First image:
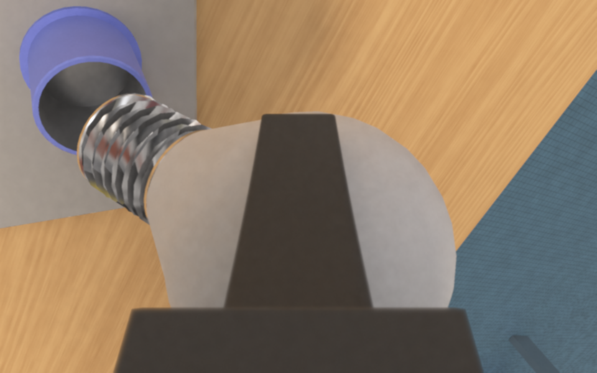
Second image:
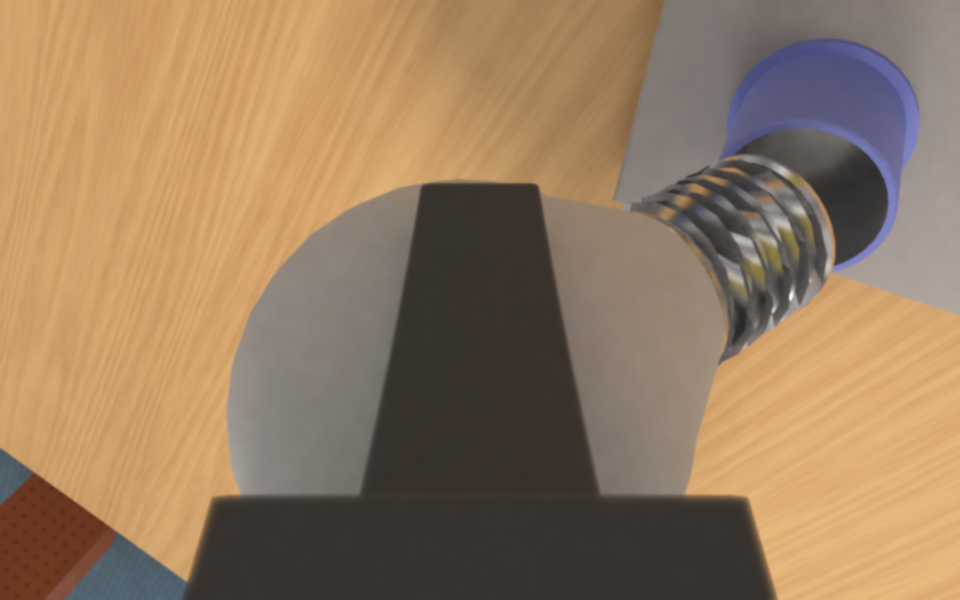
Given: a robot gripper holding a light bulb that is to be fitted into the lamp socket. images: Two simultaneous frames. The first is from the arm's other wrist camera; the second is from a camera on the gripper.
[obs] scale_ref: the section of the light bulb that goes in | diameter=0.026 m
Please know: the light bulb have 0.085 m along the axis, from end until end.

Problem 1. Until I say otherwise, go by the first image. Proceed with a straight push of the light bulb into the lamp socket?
Not yet. Swing the light bulb's rear end 27° left, pivoting on its leading end. Move the light bulb 0.4 cm left and 0.2 cm toward the camera. Then slide it straight in.
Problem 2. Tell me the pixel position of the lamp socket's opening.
[95, 109]
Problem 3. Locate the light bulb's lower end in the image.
[122, 141]
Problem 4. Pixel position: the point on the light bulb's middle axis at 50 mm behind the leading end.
[276, 234]
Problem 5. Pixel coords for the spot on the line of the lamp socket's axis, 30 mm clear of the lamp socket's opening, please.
[113, 177]
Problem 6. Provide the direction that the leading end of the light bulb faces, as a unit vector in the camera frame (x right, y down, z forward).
[-0.77, -0.41, 0.49]
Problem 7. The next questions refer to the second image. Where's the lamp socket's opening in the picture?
[798, 202]
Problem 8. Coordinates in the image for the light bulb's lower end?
[762, 231]
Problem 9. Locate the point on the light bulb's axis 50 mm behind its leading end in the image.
[514, 378]
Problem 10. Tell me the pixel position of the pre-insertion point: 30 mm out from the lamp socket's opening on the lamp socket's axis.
[769, 312]
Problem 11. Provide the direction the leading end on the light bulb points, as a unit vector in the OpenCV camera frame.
[0.77, -0.40, 0.49]
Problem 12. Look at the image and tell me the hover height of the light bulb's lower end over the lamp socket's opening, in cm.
1.4 cm
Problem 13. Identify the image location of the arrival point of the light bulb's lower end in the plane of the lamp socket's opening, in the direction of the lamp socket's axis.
[776, 186]
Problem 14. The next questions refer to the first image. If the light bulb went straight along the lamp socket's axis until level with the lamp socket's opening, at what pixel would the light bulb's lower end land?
[113, 113]
